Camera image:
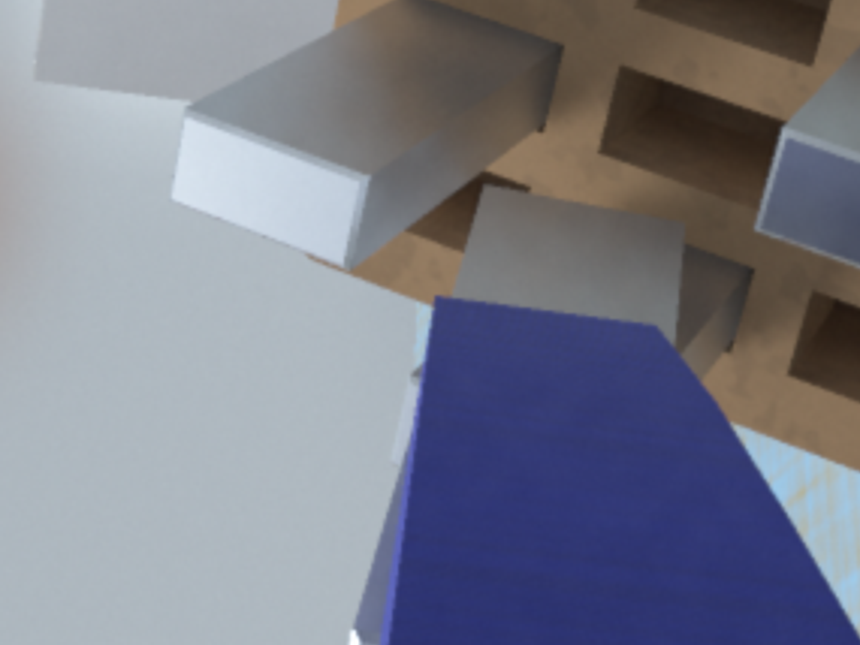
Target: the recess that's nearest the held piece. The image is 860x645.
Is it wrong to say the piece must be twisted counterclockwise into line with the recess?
Yes
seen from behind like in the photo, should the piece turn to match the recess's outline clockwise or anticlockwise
clockwise
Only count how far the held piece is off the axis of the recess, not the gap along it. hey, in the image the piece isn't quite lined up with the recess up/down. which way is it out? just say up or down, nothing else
down
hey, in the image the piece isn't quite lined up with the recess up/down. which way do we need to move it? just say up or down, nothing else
up
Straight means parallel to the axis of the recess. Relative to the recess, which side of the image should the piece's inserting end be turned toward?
Right
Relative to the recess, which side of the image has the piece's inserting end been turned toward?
Left
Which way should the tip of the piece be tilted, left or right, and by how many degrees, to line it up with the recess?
Right, 15 degrees
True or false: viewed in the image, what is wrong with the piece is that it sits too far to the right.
False
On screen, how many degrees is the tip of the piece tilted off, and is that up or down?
6°, up
